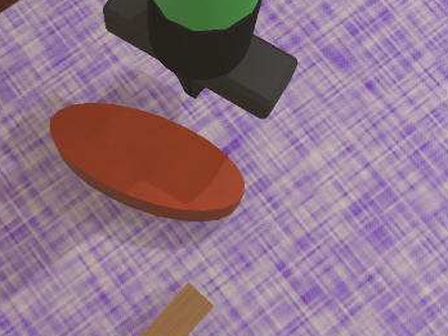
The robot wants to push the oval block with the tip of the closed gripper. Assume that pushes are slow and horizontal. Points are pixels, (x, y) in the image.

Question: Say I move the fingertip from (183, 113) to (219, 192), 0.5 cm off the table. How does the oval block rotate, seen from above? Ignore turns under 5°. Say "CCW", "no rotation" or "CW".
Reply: CW
